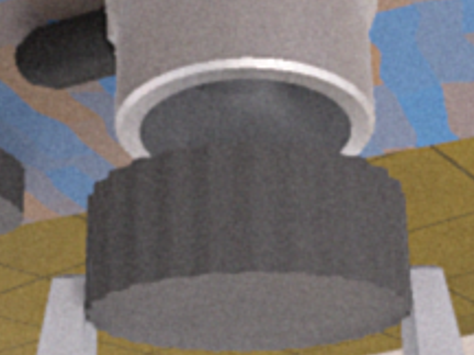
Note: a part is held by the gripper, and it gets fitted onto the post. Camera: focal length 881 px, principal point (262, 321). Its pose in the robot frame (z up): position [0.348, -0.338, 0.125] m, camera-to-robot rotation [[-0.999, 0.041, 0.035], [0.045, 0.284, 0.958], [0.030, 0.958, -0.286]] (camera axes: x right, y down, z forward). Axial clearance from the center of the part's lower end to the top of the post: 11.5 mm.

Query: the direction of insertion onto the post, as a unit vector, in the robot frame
[0.00, 0.00, -1.00]
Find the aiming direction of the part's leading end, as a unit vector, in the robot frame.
[-0.01, -0.05, -1.00]
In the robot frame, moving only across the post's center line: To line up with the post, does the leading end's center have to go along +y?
Yes
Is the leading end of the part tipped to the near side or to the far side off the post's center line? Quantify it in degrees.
3° to the near side
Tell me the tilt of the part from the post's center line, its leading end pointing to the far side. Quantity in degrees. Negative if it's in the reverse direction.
-3
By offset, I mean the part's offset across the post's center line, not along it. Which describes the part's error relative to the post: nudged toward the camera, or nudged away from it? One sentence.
It's nudged toward the camera.
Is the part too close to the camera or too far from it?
Too close
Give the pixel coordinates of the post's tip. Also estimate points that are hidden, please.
(245, 136)
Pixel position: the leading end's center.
(246, 208)
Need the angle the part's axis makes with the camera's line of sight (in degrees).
69
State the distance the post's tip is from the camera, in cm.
12.5 cm
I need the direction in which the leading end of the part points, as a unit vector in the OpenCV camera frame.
[-0.02, -0.97, 0.24]
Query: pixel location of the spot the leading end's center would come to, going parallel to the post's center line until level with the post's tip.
(244, 131)
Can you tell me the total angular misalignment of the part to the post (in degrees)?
3
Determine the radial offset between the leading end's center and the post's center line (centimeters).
0.2
